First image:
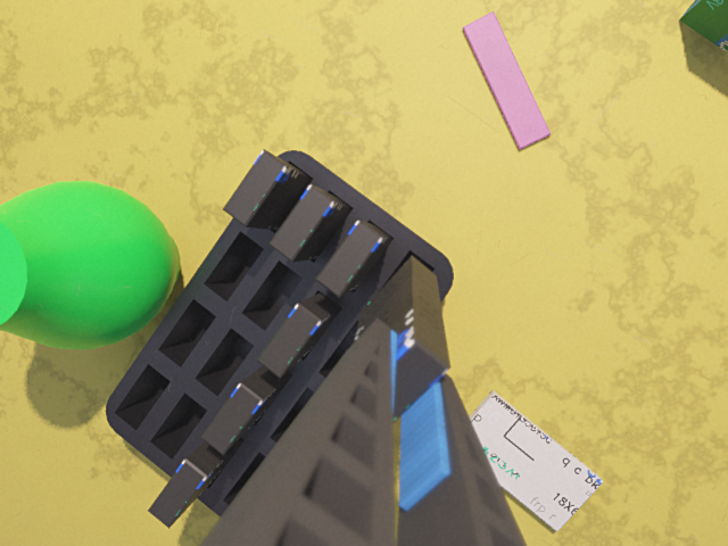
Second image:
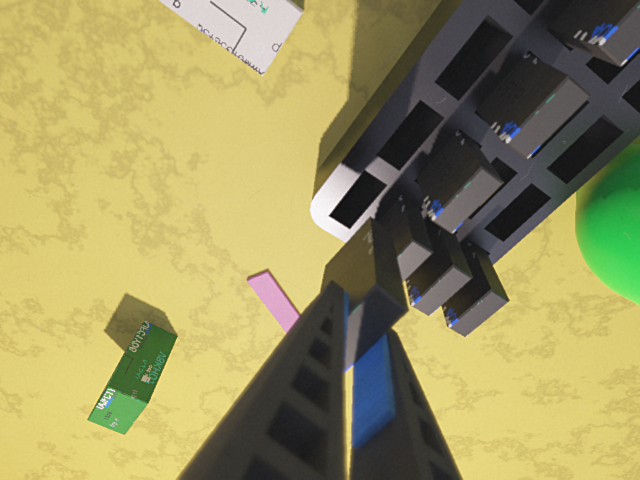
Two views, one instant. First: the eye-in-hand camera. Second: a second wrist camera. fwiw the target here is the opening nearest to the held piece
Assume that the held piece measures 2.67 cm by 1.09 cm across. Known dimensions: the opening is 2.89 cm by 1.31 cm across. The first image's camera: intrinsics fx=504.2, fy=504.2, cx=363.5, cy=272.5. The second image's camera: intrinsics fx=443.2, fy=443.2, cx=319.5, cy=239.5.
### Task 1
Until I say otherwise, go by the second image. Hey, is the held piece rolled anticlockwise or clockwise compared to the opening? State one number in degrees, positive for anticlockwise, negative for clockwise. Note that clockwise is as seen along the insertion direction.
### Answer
-5

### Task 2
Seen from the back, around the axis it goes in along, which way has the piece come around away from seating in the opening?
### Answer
Clockwise

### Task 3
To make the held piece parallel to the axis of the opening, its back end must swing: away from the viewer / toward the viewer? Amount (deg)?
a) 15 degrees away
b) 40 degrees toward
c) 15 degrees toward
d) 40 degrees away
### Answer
a

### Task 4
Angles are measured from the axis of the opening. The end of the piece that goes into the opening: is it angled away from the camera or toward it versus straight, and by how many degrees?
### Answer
Away from the camera, 15°

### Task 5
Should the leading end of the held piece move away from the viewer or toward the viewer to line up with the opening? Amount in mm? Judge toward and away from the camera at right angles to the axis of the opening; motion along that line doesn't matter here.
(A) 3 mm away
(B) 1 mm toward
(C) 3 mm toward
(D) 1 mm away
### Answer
B

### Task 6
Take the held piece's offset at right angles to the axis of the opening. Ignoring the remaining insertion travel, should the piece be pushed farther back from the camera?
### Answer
No.

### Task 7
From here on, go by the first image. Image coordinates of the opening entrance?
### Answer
[401, 286]

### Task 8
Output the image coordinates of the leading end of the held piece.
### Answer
[398, 293]

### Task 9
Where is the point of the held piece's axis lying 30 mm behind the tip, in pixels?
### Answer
[396, 328]

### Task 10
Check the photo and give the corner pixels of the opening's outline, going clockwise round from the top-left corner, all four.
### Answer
[409, 249], [435, 268], [393, 323], [368, 304]

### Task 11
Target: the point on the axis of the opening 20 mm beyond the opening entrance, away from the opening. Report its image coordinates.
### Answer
[399, 291]

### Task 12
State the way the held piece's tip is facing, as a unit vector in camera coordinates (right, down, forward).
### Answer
[0.09, -0.31, 0.95]

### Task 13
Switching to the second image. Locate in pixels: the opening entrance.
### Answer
[356, 201]

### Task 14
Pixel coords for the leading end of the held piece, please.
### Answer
[357, 249]

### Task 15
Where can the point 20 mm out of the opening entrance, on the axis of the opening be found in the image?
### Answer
[358, 222]

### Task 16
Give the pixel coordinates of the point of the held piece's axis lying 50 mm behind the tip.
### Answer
[356, 307]

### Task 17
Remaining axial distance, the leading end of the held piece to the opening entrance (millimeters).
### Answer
39 mm

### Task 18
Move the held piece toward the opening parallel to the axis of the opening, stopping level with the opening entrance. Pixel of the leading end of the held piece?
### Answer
[355, 202]

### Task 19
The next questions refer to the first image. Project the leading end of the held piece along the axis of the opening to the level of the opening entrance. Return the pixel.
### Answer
[403, 284]
